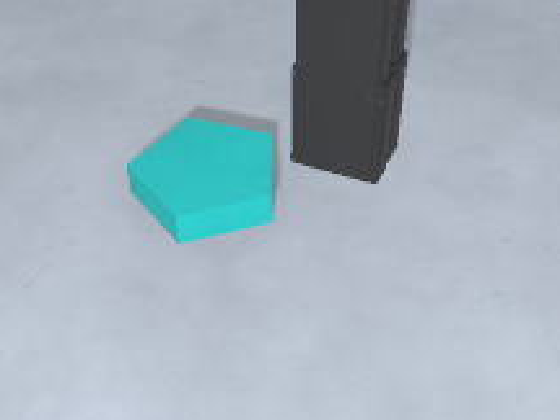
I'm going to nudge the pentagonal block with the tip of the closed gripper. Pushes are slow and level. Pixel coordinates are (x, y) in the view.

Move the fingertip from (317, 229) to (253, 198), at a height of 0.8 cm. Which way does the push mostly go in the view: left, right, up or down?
left

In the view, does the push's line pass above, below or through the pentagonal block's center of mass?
Through it

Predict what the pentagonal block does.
It slides along with almost no turn.
